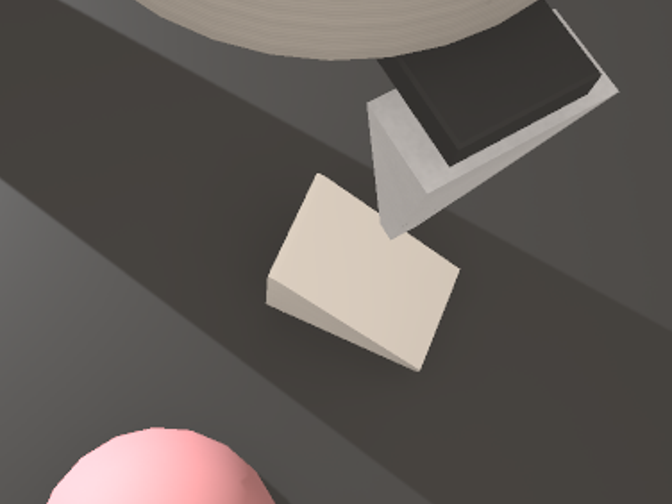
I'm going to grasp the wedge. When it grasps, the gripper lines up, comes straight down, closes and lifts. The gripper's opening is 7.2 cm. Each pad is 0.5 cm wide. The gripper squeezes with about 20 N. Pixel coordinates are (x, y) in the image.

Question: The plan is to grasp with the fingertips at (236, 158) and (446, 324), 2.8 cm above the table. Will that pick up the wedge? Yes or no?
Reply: No
